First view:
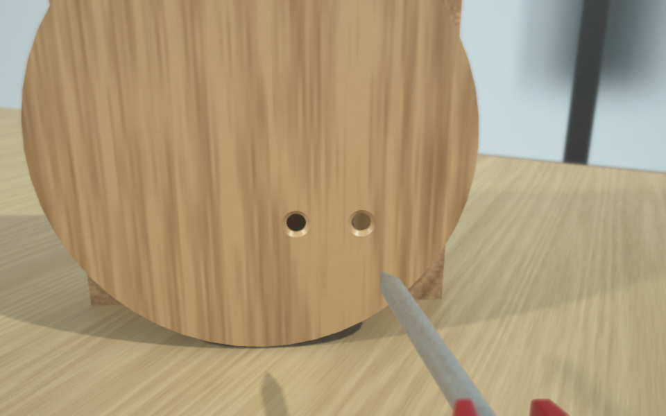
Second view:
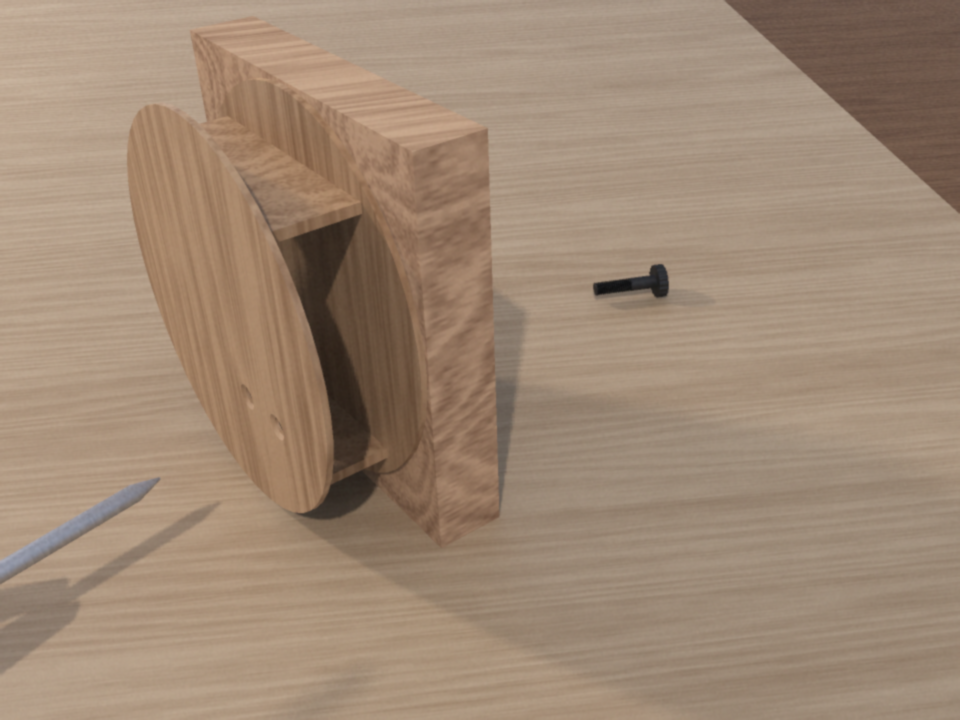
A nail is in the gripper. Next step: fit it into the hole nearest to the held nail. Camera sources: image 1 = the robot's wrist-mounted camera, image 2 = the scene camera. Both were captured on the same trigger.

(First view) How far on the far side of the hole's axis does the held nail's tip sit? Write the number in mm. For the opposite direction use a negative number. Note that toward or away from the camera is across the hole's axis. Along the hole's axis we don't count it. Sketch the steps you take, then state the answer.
The first view: tip at (381, 272), hole at (361, 223)
The second view: tip at (159, 478), hole at (276, 427)
Let g be the gap along the axis, d the offset away from the first view's camera, and s the offset to the right in the first view
s ≈ 1.0 mm
In the first view it looks 10.7 mm out along the axis: 0.35 g + 0.94 d - 0.01 s = 10.7
In the second view it looks 30.0 mm out along the axis: 0.96 g + 0.11 d - 0.27 s = 30.0
Solving: g = 31.6 mm, d = -0.4 mm
Final answer: -0.4
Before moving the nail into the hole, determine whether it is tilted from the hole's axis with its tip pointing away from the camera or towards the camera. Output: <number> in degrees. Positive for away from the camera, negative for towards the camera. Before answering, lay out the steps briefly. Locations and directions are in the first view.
Tip at (381, 272)
30 mm back along its center line: (437, 356)
If it were straight, that would be at (407, 352)
The difference has a component of 13.4 px away from the camera
At about 5.57 px/mm, that's 13.4 / 5.57 = 2.4 mm
Its tail end leans asin(2.4 / 30) = 5° that way, so its tip points towards the camera
Final answer: -5
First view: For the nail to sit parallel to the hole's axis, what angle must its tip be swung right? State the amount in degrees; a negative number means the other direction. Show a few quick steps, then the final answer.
Tip at (381, 272)
30 mm back along its center line: (437, 356)
If it were straight, that would be at (407, 352)
The difference has a component of 27.7 px right
At about 6.48 px/mm, that's 27.7 / 6.48 = 4.3 mm
Its tail end leans asin(4.3 / 30) = 8° that way, so its tip points left
Final answer: 8
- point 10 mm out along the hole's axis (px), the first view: (365, 237)
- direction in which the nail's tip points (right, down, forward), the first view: [-0.20, -0.33, 0.92]
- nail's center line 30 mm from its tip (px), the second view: (43, 546)
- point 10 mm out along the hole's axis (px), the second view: (241, 442)
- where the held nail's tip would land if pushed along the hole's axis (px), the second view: (278, 427)
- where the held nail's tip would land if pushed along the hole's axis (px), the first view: (365, 221)
